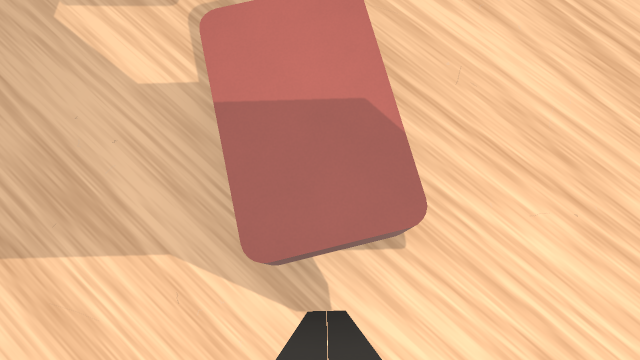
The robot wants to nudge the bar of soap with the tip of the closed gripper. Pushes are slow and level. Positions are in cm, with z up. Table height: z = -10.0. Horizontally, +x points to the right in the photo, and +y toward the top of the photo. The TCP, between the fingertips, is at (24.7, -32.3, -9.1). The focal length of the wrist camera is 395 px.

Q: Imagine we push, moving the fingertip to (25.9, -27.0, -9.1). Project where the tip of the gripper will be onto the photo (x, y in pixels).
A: (357, 165)

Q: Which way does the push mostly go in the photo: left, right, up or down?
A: up

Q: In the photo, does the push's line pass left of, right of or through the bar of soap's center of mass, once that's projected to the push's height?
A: Right of it

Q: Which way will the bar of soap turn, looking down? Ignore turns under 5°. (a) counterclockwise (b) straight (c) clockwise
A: a
